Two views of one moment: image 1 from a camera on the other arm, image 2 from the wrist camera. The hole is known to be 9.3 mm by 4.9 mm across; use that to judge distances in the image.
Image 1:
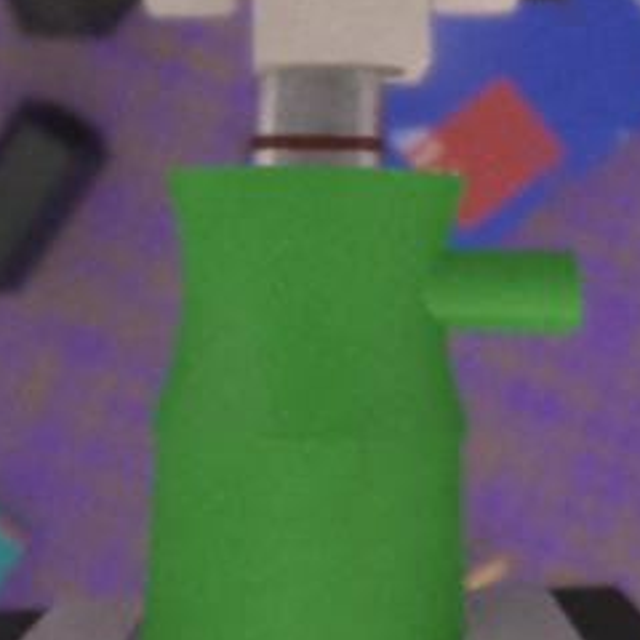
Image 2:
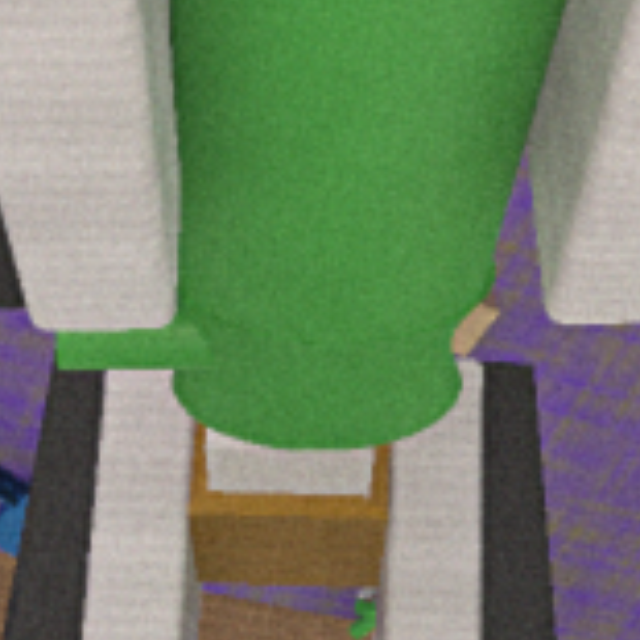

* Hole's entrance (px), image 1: (340, 73)
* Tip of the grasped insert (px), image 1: (318, 77)
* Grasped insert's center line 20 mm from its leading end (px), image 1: (310, 396)
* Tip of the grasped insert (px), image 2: (312, 421)
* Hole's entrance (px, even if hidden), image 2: (292, 402)
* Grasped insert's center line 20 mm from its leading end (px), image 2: (331, 281)
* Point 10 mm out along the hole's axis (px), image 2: (293, 336)
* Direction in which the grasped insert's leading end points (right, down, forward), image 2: [-0.12, 0.56, 0.82]
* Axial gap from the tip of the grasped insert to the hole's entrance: 0.6 mm
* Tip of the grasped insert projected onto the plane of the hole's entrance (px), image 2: (312, 425)
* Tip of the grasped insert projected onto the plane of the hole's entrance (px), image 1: (318, 68)
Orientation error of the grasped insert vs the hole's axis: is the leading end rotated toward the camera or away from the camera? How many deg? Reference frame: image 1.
0°
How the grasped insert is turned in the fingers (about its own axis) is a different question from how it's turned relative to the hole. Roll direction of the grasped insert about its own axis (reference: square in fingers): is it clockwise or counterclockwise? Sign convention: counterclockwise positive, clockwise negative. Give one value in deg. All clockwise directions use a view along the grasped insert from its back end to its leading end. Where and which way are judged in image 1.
0
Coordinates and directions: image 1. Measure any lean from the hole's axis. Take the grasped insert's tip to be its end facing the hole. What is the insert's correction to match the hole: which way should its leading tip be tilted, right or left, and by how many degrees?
Left, 2 degrees
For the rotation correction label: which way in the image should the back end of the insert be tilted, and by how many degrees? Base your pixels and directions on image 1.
Right, 2°
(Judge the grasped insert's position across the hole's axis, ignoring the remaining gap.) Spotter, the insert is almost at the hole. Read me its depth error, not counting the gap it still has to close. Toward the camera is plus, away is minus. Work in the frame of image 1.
+1.8 mm
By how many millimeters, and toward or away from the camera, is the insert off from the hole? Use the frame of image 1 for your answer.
1.8 mm toward the camera.
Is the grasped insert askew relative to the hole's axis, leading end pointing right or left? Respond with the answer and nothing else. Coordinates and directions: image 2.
Left
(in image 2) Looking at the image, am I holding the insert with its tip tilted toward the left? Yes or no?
Yes
